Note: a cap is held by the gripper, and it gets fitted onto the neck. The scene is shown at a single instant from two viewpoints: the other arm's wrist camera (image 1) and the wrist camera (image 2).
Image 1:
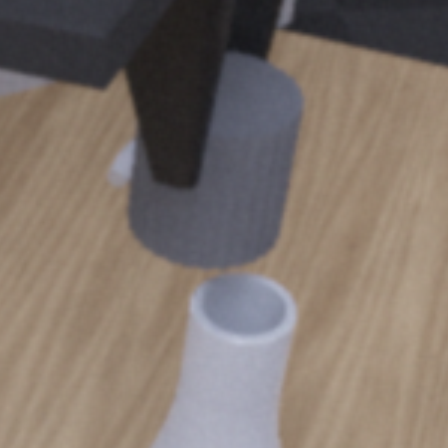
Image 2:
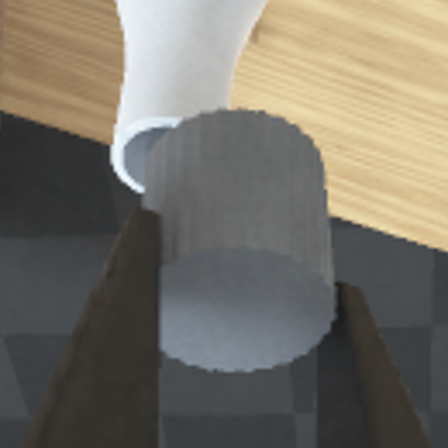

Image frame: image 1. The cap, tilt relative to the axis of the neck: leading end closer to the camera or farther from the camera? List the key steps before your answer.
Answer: Leading end at (203, 222)
20 mm back along its center line: (222, 94)
If it were straight, that would be at (221, 99)
The difference has a component of 5.1 px farther from the camera
At about 4.59 px/mm, that's 5.1 / 4.59 = 1.1 mm
Its back end leans asin(1.1 / 20) = 3° that way, so its leading end points closer to the camera
Final answer: Closer

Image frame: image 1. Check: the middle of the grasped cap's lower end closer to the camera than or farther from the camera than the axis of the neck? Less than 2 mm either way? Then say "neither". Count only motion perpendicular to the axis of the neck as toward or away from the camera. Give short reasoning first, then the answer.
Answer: Image 1: leading end at (203, 222), neck at (243, 306)
Image 2: leading end at (234, 174), neck at (168, 161)
Let g be the gap along the axis, d the offset away from image 1's camera, and s the offset to the right in image 1
s ≈ -7.2 mm
In image 1 it looks 10.2 mm out along the axis: 0.75 g + 0.66 d + 0.01 s = 10.2
In image 2 it looks 7.8 mm across the axis (right is positive): 1.0 d - 0.09 s = 7.8
Solving: g = 7.4 mm, d = 7.2 mm
Final answer: Farther
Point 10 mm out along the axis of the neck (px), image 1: (253, 249)
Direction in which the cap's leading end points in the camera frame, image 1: [-0.04, 0.71, 0.71]
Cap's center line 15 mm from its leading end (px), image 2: (235, 273)
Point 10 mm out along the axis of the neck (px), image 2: (161, 220)
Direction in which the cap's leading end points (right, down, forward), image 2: [-0.01, -0.67, 0.74]
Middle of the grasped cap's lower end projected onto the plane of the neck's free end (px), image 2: (237, 130)
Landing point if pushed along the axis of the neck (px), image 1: (197, 264)
